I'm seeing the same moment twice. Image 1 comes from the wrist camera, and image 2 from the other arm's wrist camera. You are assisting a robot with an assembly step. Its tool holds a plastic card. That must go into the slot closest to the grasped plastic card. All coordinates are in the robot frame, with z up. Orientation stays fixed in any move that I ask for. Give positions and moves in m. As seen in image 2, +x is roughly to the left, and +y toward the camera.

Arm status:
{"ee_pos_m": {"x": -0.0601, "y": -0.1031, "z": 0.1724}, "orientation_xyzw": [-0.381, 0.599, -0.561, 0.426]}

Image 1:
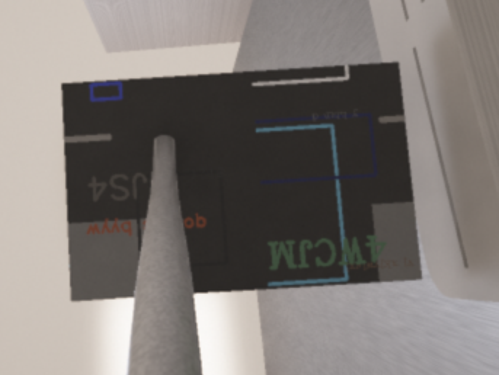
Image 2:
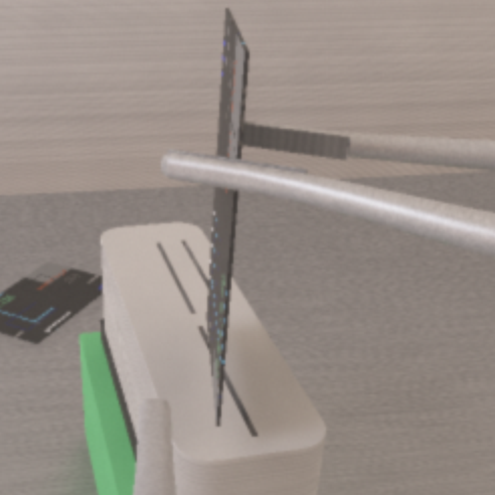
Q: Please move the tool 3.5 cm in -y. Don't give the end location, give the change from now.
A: {"x": 0.0000, "y": -0.0350, "z": 0.0000}

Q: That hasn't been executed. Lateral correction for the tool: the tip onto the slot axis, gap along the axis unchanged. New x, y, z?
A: {"x": -0.0635, "y": -0.1075, "z": 0.1724}
